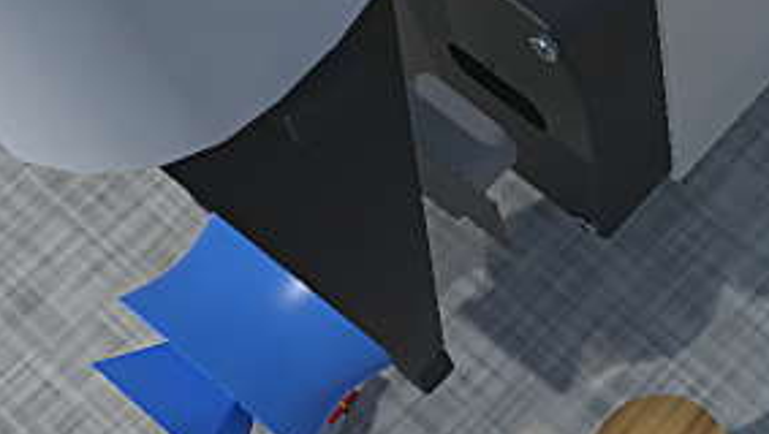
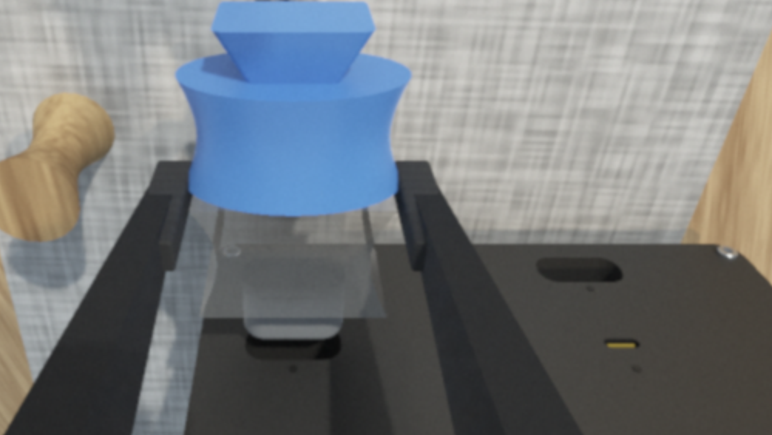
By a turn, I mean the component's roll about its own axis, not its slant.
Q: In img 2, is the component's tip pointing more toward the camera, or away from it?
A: Away
